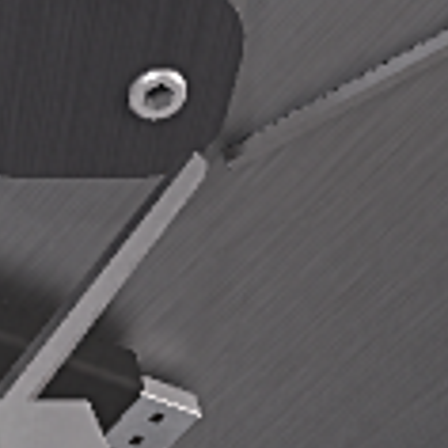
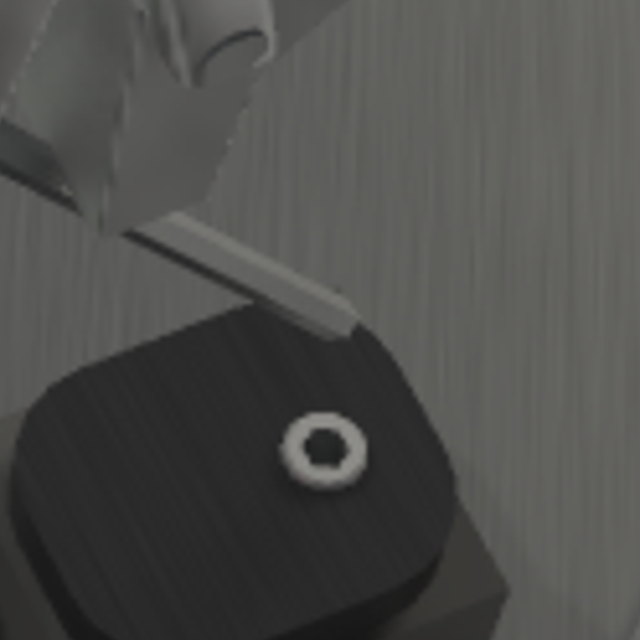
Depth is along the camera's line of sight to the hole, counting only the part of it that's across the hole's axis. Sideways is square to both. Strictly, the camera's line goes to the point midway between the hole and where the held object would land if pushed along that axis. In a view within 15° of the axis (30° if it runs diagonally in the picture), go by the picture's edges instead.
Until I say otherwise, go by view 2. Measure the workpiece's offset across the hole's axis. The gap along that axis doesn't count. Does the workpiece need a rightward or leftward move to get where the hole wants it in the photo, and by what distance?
Rightward, 1.6 mm

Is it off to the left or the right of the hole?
left

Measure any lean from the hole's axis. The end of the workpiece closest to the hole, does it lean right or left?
It leans right.

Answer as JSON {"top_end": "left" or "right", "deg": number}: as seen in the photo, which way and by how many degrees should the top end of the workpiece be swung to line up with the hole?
{"top_end": "right", "deg": 25}

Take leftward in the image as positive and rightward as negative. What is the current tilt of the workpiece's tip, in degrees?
-25°

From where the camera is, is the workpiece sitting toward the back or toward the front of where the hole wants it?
back

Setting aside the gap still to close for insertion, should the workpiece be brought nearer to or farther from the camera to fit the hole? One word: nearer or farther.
nearer

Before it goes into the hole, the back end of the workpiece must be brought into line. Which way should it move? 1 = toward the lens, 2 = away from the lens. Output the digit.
2
